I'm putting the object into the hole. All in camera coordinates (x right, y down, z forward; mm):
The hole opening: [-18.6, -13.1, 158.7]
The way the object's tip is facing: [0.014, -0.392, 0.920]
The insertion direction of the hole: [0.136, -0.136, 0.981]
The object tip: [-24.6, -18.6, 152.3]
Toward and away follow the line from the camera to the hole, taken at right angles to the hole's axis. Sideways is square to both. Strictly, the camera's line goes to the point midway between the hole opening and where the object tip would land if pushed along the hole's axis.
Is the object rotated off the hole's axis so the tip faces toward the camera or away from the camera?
away
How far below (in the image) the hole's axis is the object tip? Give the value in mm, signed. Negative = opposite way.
-7.0
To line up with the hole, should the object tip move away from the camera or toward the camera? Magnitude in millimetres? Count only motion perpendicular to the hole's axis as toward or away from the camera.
toward, 4.3 mm
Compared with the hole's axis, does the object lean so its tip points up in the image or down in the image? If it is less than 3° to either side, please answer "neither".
up
